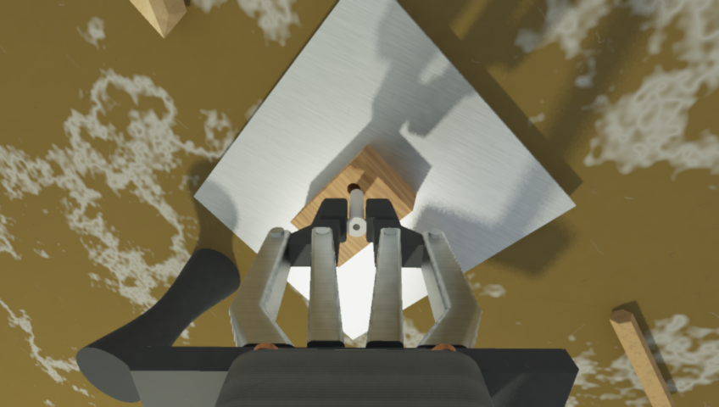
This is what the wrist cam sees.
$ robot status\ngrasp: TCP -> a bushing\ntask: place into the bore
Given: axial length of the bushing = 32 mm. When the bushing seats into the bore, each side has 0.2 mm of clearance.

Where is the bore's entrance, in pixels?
(353, 189)
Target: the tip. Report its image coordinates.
(356, 195)
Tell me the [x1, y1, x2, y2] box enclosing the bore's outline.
[347, 183, 360, 196]
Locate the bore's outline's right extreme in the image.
(360, 190)
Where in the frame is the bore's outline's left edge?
(347, 188)
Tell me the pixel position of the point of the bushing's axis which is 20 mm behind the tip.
(356, 213)
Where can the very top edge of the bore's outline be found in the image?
(353, 183)
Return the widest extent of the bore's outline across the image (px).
14
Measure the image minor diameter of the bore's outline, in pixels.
12
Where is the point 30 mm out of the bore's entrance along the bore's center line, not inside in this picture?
(334, 218)
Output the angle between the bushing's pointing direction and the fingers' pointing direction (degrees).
0
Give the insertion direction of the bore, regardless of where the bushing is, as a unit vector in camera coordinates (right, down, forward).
[0.24, -0.43, 0.87]
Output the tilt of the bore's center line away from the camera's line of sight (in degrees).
28
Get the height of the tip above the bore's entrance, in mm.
2
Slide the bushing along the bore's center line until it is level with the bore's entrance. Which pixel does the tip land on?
(357, 193)
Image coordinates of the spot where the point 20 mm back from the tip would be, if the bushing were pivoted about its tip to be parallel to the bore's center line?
(345, 214)
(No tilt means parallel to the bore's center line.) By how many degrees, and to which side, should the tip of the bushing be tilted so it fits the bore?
14° to the right
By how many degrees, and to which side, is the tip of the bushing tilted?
14° to the left
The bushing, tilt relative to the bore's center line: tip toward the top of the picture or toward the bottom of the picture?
Down
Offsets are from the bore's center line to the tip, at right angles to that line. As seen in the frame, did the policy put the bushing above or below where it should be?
Below
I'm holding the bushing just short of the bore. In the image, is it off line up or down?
down
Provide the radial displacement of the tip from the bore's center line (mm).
3
